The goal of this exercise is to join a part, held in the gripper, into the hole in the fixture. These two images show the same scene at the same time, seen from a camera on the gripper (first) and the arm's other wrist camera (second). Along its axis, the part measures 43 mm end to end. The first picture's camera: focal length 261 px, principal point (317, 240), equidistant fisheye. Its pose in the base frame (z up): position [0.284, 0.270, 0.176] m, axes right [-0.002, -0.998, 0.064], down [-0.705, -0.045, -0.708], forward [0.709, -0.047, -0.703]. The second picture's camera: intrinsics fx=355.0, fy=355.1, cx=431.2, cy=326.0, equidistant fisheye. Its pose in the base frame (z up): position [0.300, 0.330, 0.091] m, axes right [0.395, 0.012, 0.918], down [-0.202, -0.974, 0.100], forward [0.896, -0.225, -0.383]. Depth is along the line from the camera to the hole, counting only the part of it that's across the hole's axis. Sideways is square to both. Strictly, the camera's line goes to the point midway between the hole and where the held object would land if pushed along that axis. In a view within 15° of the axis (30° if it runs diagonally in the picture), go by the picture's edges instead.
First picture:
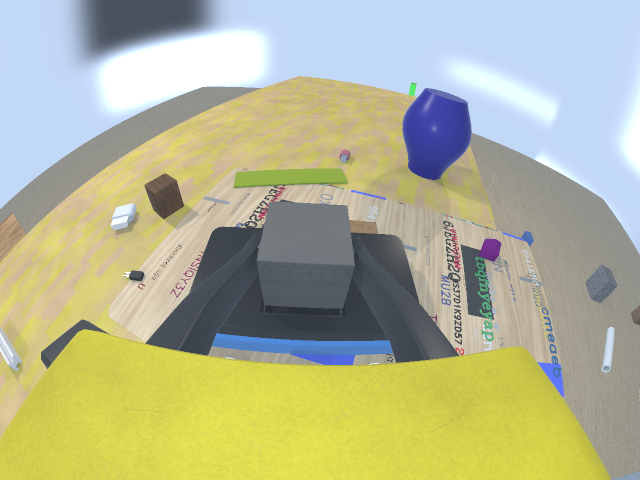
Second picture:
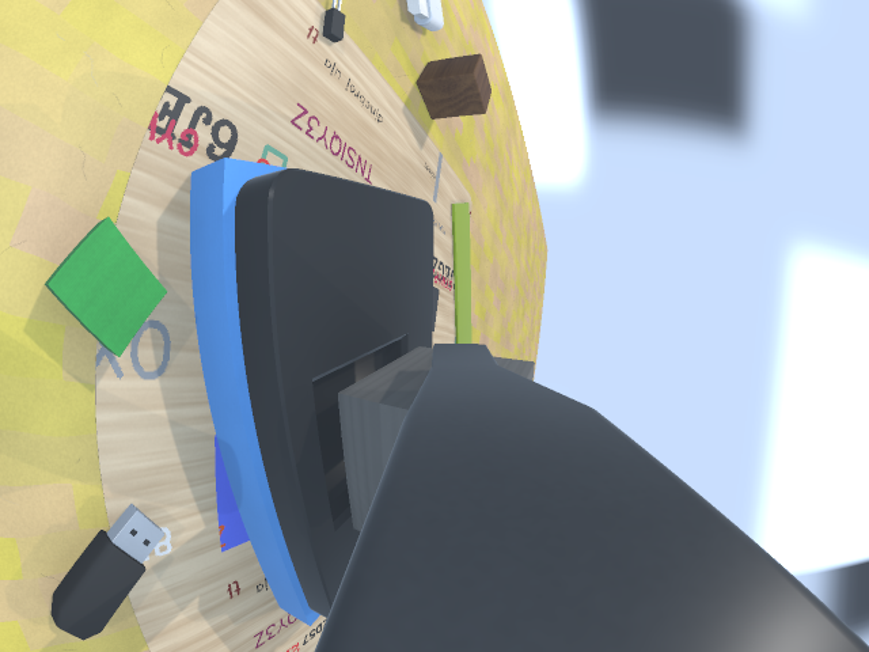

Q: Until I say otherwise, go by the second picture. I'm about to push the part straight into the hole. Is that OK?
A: Yes. It's lined up and straight, so slide it straight in.
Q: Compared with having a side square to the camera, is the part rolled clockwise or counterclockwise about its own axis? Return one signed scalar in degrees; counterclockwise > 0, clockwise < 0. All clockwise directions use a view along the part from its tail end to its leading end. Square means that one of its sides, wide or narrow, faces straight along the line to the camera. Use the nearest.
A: 34
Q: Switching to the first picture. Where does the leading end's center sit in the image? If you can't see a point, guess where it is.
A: (304, 276)
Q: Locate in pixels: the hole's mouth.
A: (303, 281)
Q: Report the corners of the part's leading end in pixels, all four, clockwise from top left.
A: (273, 248), (338, 251), (342, 308), (264, 305)
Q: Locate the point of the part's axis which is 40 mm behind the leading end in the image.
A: (307, 233)
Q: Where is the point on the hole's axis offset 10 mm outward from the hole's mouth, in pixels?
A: (304, 272)
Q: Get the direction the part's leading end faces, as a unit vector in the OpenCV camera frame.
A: [-0.07, 0.70, 0.71]
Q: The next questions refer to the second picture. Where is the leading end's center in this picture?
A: (387, 433)
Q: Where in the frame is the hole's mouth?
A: (372, 427)
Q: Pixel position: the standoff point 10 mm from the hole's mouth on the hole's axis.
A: (398, 433)
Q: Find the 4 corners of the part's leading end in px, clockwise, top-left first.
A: (337, 392), (418, 346), (418, 456), (352, 528)
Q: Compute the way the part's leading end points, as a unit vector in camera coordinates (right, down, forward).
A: [-0.92, -0.10, 0.39]
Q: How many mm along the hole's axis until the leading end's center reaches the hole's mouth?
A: 6.0 mm
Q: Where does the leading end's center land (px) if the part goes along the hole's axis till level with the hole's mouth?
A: (371, 429)
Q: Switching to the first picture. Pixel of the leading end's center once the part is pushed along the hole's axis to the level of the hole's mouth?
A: (304, 281)
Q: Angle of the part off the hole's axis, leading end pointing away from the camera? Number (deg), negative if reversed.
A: 0
